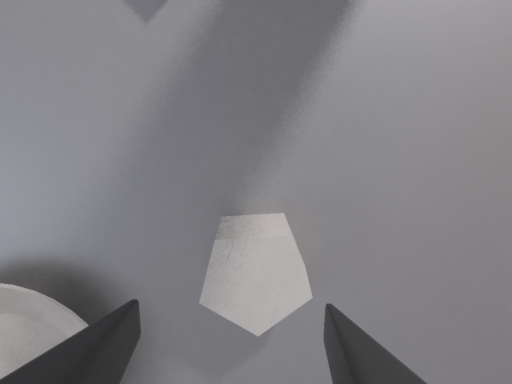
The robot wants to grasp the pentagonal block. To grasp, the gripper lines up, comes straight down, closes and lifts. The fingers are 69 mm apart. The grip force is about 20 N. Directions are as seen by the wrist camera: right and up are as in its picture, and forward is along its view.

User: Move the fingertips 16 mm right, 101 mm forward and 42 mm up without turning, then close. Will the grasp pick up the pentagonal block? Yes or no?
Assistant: No
